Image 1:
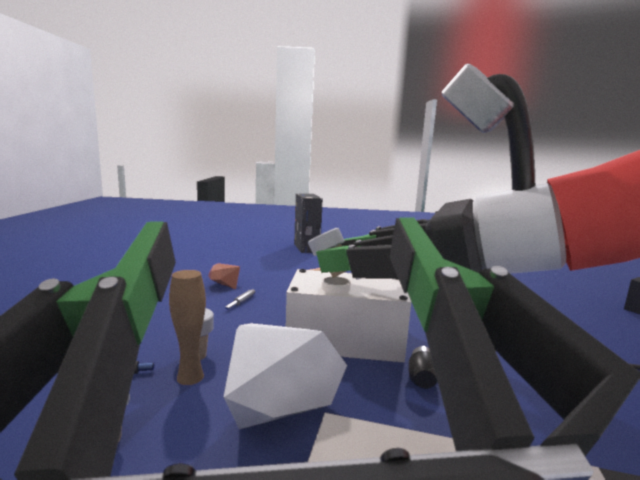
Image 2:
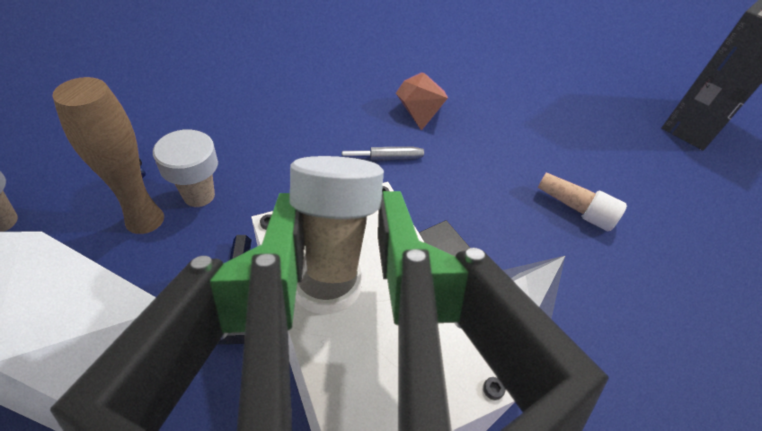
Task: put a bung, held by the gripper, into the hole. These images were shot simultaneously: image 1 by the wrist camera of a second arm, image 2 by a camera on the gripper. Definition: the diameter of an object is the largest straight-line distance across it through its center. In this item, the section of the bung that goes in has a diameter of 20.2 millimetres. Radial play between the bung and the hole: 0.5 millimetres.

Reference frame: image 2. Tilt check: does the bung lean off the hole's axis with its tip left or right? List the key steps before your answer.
Tip at [332, 272]
30 mm back along its center line: [336, 183]
If it were straight, that would be at [332, 213]
The difference has a component of 4.5 px right
At about 3.43 px/mm, that's 4.5 / 3.43 = 1.3 mm
Its top leans asin(1.3 / 30) = 2° that way, so its tip points left
Final answer: left
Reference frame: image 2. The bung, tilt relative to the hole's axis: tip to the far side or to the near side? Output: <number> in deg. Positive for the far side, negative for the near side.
-33
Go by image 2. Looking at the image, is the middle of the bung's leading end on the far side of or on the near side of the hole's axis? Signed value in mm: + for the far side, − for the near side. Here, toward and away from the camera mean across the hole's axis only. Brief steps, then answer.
Image 2: tip at [332, 272], hole at [326, 272]
Image 1: tip at [341, 273], hole at [336, 280]
Let g be the gap along the axis, d the offset away from image 2's camera, and s the offset to the right in image 2
s ≈ 1.7 mm
In image 2 it looks 0.1 mm out along the axis: 0.54 g + 0.84 d - 0.01 s = 0.1
In image 1 it looks 5.9 mm out along the axis: 0.94 g + 0.12 d + 0.31 s = 5.9
Solving: g = 6.2 mm, d = -3.9 mm
Final answer: -3.9
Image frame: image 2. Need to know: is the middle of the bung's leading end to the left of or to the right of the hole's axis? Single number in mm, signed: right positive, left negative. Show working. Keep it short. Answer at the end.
Tip at [332, 272], hole at [326, 272]
Gap along the axis ≈ 6.2 mm
Pushed straight in, it lands at [331, 282]
Its miss has a component of 5.1 px right
Scale that way ≈ 2.95 px/mm
Offset = 5.1 / 2.95 = 1.7 mm
Final answer: 1.7
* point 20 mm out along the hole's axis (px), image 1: [337, 257]
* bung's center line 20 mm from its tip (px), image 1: [331, 251]
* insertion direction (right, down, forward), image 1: [-0.05, 0.97, 0.24]
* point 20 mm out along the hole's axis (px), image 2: [326, 237]
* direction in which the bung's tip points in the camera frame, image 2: [-0.08, 0.95, 0.30]
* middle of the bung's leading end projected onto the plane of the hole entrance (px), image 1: [341, 280]
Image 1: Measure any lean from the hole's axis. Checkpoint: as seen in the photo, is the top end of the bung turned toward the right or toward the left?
left
